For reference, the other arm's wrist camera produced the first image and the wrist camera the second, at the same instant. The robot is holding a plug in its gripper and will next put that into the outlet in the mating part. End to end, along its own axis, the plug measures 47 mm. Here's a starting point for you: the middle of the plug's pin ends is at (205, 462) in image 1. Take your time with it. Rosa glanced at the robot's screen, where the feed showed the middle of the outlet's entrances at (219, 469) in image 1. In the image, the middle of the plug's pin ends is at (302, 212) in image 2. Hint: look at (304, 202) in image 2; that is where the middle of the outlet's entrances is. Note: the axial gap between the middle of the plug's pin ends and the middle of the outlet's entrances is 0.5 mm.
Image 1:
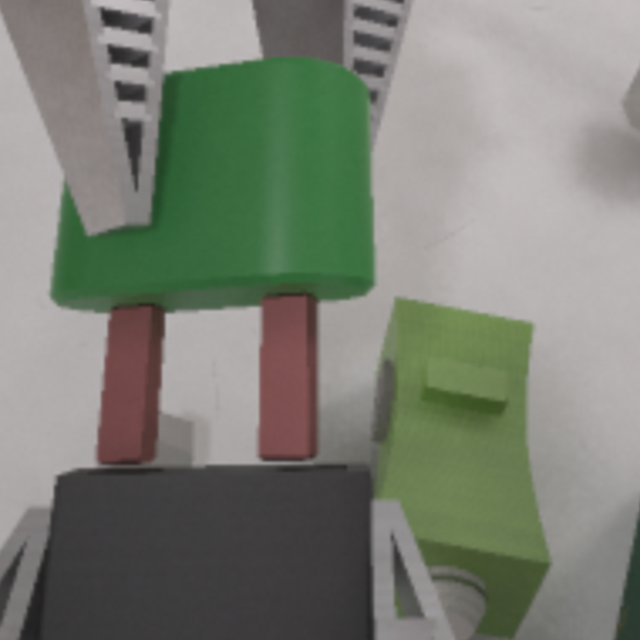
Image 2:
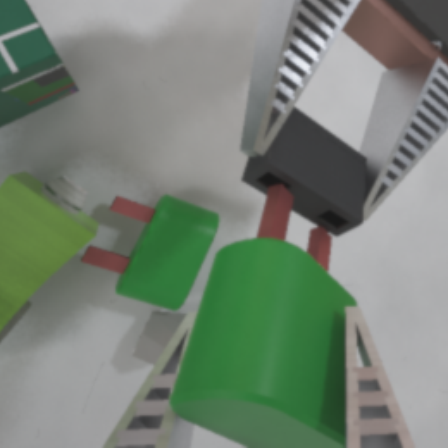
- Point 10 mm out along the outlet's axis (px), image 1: (225, 377)
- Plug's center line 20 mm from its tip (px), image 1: (212, 290)
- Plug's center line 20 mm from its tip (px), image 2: (289, 286)
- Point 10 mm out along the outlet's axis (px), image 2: (298, 236)
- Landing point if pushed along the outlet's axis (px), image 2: (302, 210)
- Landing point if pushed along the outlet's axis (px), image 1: (204, 467)
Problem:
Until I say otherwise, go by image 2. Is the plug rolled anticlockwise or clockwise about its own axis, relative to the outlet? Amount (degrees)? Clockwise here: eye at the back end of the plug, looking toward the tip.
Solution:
19° clockwise
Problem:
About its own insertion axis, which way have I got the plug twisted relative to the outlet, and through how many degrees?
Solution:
Clockwise, through 19 degrees.
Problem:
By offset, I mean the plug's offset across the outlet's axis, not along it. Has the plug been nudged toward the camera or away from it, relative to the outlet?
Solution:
Away from it
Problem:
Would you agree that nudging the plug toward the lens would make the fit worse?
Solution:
No
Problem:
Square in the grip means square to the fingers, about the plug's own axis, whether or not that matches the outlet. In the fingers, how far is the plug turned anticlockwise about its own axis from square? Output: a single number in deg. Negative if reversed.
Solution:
28
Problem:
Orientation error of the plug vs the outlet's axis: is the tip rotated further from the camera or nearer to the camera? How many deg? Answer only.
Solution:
2° nearer
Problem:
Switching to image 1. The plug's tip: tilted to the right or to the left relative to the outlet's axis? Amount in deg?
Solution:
1° right
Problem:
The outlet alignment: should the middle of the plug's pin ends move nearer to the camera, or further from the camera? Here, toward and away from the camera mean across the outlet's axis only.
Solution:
Nearer
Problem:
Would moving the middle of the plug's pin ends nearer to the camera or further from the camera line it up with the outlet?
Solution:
Nearer
